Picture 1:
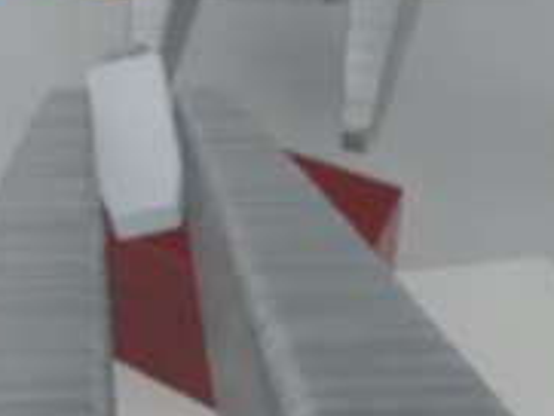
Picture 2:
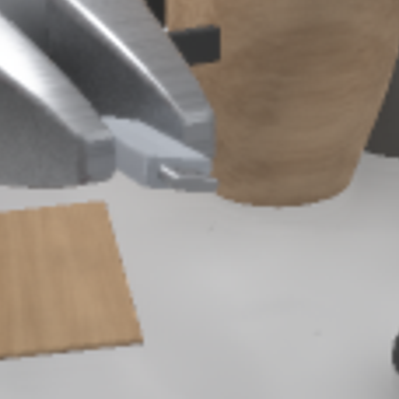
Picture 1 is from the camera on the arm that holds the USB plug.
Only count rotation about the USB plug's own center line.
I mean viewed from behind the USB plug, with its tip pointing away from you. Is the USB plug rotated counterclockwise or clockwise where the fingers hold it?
Counterclockwise

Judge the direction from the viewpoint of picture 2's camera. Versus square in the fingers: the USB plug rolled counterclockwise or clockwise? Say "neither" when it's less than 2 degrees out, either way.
Clockwise
